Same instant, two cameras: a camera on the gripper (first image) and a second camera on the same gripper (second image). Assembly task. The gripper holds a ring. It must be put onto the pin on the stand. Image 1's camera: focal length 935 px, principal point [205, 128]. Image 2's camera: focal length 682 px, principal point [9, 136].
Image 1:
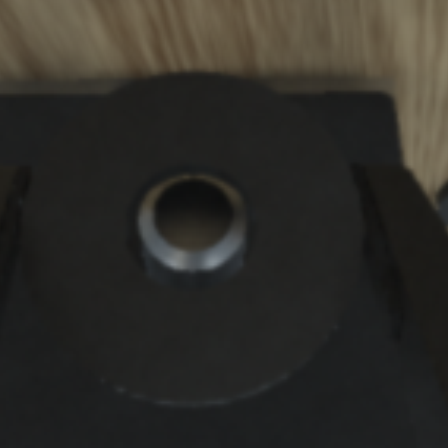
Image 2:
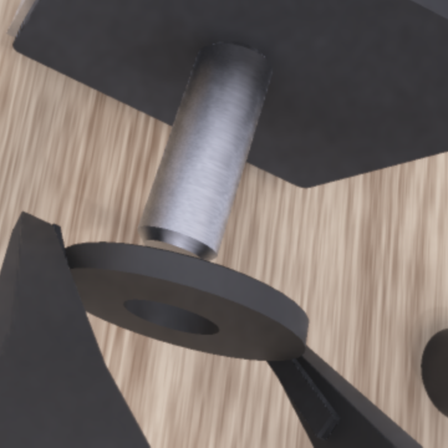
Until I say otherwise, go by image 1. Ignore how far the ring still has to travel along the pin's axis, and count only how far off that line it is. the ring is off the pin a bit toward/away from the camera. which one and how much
toward, 6.4 mm

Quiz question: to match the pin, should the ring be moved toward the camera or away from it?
Away from it

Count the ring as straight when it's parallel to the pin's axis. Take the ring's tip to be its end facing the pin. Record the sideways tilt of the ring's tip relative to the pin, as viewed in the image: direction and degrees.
Right, 2°

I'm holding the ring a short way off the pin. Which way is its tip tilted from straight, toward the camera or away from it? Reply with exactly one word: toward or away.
away

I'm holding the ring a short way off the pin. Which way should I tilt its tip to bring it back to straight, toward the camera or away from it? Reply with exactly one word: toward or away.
toward

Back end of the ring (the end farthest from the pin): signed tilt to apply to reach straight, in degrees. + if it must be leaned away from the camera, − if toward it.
6°
